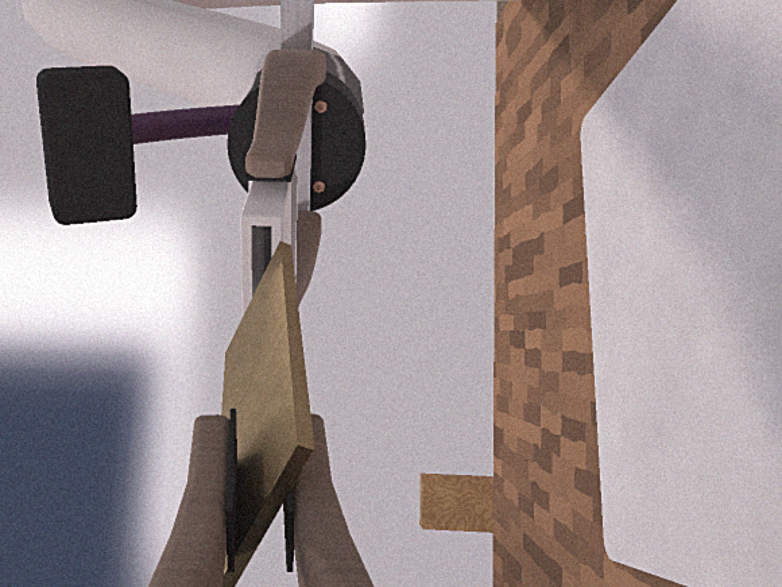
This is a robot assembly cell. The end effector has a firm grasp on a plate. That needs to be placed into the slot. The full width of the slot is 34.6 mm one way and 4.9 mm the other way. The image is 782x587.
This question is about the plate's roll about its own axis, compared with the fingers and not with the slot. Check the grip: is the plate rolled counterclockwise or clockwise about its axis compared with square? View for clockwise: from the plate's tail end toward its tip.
Clockwise
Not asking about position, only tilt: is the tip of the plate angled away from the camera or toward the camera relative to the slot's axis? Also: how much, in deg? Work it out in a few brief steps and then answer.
Tip at [257, 300]
50 mm back along its center line: [258, 422]
If it were straight, that would be at [229, 424]
The difference has a component of 7.0 px toward the camera
At about 4.5 px/mm, that's 7.0 / 4.5 = 1.6 mm
Its tail end leans asin(1.6 / 50) = 2° that way, so its tip points away from the camera
Answer: 2° away
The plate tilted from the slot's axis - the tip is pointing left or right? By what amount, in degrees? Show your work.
Tip at [257, 300]
50 mm back along its center line: [258, 422]
If it were straight, that would be at [229, 424]
The difference has a component of 28.2 px right
At about 5.49 px/mm, that's 28.2 / 5.49 = 5.1 mm
Its tail end leans asin(5.1 / 50) = 6° that way, so its tip points left
Answer: 6° left
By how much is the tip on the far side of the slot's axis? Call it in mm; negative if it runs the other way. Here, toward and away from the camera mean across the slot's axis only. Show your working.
Tip at [257, 300], slot at [262, 291]
Gap along the axis ≈ 6.3 mm
Pushed straight in, it lands at [259, 288]
Its miss has a component of 1.8 px toward the camera
Scale that way ≈ 3.61 px/mm
Offset = 1.8 / 3.61 = 0.5 mm
Answer: -0.5
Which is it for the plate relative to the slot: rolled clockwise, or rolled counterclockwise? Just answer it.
Clockwise
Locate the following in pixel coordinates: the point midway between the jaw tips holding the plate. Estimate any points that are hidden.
[259, 436]
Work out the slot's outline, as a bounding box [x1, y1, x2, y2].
[251, 225, 272, 351]
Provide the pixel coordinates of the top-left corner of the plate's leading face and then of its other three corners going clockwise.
[280, 240], [291, 245], [235, 356], [225, 352]
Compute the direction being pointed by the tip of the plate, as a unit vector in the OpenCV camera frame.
[0.00, -0.41, 0.91]
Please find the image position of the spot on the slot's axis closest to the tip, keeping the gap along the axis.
[259, 302]
